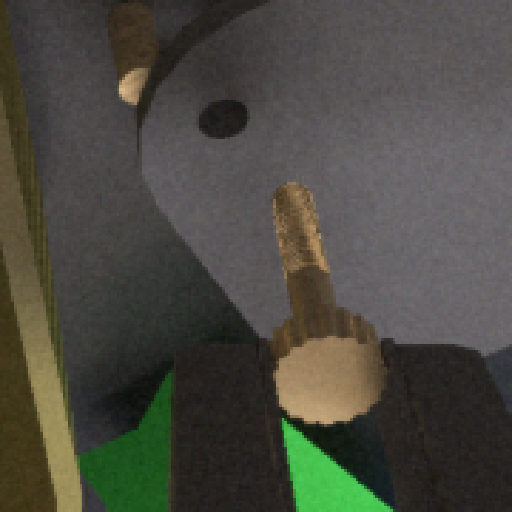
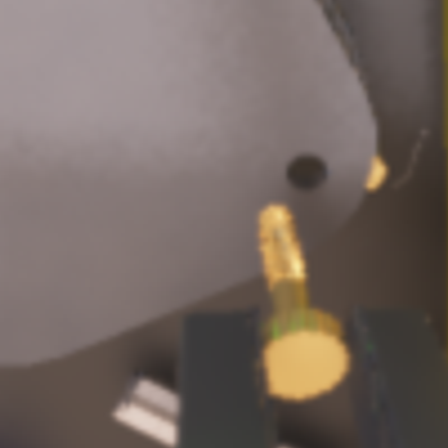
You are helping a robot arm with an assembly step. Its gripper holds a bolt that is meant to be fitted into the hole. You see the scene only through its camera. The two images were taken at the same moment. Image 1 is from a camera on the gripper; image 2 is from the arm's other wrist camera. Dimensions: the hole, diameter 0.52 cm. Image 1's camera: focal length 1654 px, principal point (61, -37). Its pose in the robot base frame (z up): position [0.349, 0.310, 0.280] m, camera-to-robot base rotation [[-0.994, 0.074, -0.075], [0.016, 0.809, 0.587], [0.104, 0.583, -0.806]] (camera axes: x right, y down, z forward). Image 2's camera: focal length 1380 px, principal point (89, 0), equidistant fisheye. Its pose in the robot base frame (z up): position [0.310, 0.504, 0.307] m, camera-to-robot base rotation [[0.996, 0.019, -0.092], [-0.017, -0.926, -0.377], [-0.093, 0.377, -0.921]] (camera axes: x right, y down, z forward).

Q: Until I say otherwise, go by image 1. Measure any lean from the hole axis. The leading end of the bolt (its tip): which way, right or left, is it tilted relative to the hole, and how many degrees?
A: Right, 4°
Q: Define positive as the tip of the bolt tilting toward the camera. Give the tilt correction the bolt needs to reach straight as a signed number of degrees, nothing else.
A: 8
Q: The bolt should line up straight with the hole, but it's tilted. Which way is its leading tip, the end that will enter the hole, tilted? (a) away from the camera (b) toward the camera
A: a
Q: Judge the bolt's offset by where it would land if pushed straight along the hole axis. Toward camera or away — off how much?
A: 1 mm away from the camera.
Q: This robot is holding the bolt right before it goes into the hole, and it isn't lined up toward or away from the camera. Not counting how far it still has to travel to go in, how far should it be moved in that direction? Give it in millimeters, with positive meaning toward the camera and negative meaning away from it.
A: +1 mm
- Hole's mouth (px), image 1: (223, 119)
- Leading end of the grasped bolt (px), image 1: (291, 198)
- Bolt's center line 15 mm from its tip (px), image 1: (313, 304)
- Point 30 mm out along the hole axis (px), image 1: (288, 351)
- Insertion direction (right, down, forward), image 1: [-0.10, -0.58, 0.81]
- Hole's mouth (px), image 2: (307, 172)
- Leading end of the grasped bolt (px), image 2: (275, 219)
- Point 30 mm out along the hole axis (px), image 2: (320, 311)
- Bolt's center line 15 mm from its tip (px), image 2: (291, 305)
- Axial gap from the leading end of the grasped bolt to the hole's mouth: 12 mm
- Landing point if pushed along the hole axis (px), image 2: (272, 170)
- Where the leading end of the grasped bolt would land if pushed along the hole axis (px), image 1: (265, 116)
